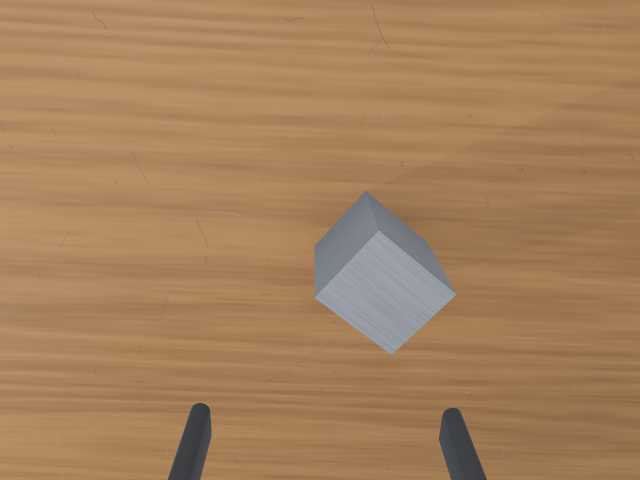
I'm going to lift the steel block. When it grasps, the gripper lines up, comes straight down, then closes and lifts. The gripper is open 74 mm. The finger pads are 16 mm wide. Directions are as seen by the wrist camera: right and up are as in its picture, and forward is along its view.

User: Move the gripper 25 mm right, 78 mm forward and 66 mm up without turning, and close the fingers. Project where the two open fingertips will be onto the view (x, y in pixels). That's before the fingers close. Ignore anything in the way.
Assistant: (299, 224) and (452, 228)

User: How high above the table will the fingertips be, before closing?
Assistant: 19 mm

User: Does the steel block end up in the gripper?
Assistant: No.
